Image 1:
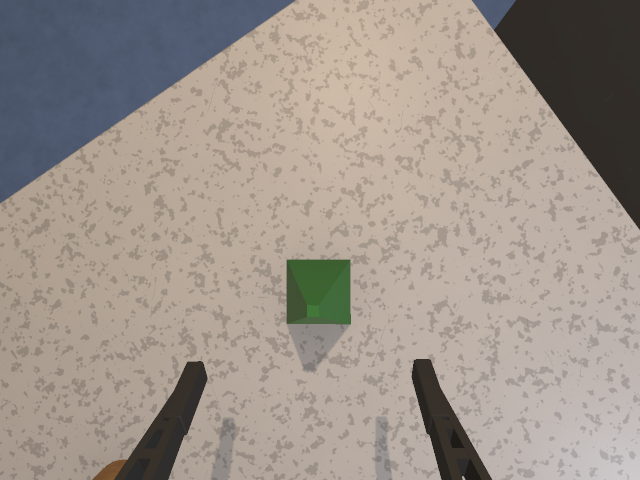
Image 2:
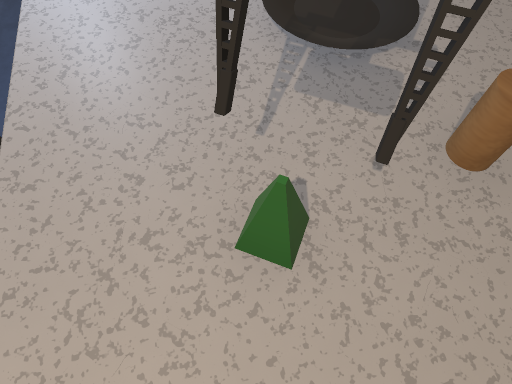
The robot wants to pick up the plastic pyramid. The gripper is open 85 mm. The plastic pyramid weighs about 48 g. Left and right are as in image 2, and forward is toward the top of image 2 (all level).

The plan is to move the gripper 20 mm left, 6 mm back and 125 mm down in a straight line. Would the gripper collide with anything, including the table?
Yes
